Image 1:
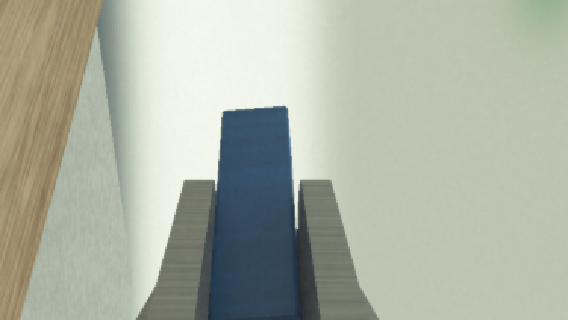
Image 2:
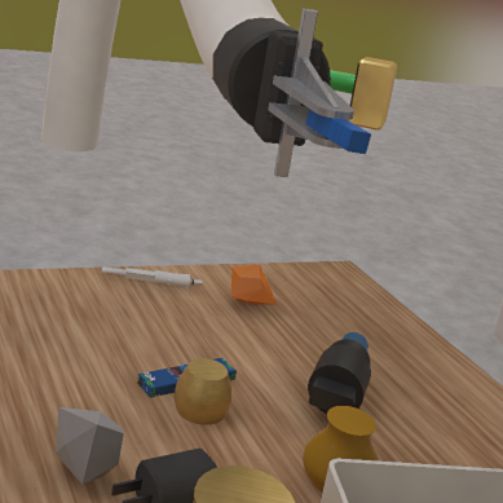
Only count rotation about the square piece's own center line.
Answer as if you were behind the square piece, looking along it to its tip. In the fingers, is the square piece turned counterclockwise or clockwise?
counterclockwise
